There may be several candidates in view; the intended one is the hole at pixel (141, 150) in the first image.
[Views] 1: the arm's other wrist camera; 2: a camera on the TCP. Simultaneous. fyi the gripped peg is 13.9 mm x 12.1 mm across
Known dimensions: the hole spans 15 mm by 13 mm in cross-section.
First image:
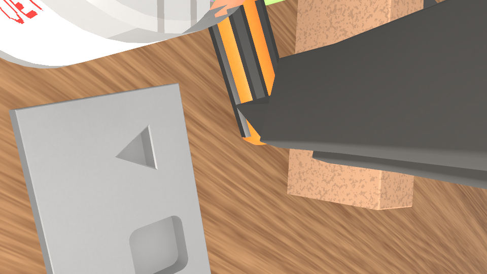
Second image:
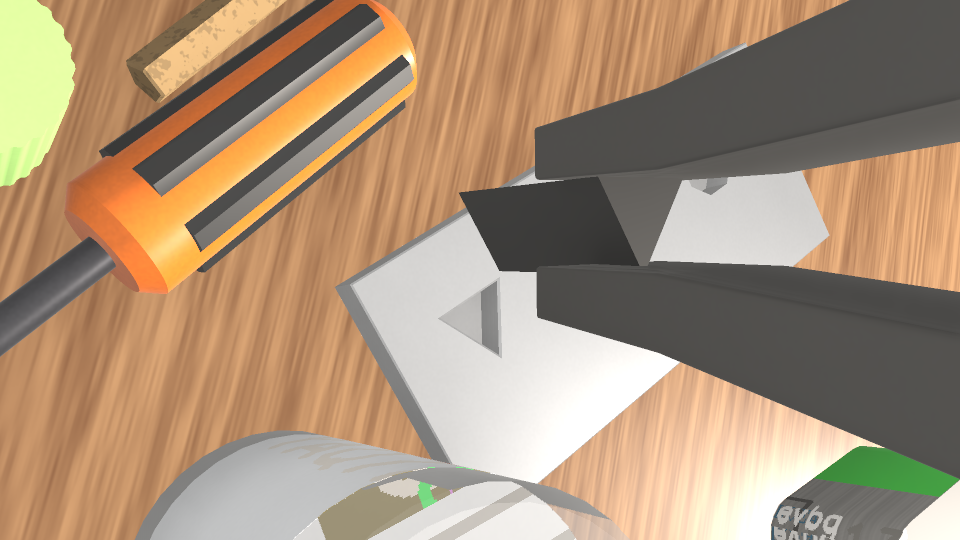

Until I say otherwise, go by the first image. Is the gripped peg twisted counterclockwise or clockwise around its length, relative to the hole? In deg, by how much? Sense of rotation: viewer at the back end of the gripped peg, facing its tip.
clockwise, 26.8°
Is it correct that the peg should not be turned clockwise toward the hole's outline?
Yes
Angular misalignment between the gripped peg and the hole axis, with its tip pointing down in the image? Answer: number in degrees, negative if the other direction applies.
-0.4
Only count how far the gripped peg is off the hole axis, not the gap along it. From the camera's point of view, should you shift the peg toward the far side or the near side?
The near side
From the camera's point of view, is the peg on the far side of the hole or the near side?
The far side
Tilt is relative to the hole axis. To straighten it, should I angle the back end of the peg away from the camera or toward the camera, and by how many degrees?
Away from the camera, 5.7 degrees
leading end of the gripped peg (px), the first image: [256, 112]
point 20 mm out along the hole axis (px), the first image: [171, 153]
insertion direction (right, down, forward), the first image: [-0.64, -0.03, 0.77]
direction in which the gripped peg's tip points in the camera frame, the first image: [-0.56, -0.04, 0.83]
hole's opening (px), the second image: [480, 317]
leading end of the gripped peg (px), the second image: [498, 218]
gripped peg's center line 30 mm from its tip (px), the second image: [628, 210]
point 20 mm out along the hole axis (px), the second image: [535, 314]
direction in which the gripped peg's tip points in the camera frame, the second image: [-0.54, -0.02, 0.84]
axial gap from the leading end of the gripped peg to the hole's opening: 37.9 mm
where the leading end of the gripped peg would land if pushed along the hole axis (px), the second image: [395, 244]
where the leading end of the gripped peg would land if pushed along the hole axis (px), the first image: [189, 113]
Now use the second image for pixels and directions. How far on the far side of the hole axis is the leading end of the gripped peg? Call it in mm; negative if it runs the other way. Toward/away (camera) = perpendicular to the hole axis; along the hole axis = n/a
-16.1
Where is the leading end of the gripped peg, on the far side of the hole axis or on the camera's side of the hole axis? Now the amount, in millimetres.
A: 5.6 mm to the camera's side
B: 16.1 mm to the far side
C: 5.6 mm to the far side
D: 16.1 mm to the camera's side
D
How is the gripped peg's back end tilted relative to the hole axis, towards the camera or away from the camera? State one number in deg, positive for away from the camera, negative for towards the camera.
1.2
